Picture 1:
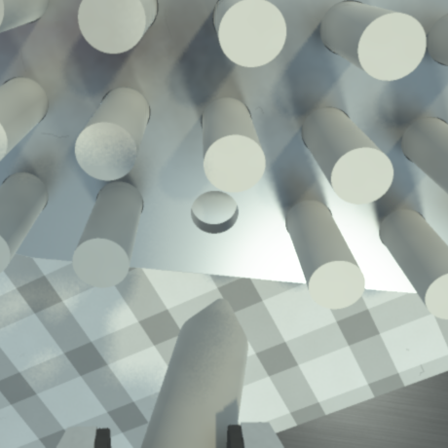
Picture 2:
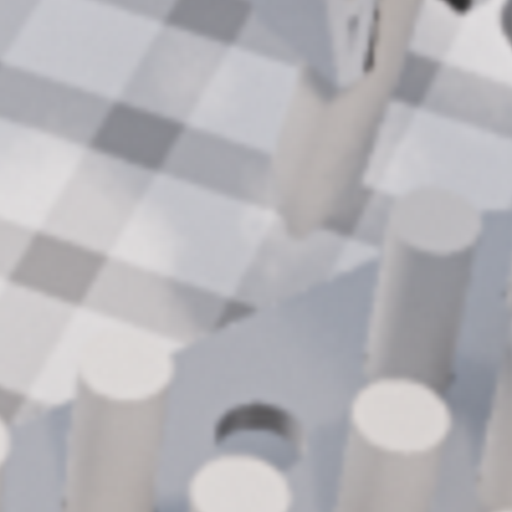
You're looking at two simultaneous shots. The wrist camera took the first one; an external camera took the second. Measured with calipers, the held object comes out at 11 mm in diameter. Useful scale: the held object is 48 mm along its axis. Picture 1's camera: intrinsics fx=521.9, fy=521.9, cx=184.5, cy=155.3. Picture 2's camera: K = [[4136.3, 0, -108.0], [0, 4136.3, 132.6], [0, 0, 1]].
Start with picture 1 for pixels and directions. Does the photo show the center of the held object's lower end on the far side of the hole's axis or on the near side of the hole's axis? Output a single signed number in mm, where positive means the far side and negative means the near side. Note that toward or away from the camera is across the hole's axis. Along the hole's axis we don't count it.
-0.7
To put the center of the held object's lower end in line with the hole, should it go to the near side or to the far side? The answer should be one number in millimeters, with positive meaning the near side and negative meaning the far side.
-0.7
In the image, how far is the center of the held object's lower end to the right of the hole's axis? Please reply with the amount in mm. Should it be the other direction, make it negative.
0.1
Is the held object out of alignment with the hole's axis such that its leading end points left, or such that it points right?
Right
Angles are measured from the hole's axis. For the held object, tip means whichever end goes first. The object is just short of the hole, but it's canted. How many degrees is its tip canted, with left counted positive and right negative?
-11°
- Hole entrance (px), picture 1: (214, 212)
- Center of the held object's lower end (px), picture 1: (222, 305)
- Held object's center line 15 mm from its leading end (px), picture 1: (207, 366)
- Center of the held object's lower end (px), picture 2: (296, 232)
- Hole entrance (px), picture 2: (260, 437)
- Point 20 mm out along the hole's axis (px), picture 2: (277, 328)
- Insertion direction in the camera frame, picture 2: [-0.04, 0.71, 0.71]
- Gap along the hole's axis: 37.1 mm
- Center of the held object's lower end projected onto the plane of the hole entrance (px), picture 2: (264, 441)
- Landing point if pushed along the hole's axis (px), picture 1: (214, 209)
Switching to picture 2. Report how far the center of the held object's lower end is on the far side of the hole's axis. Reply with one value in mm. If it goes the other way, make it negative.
-0.5
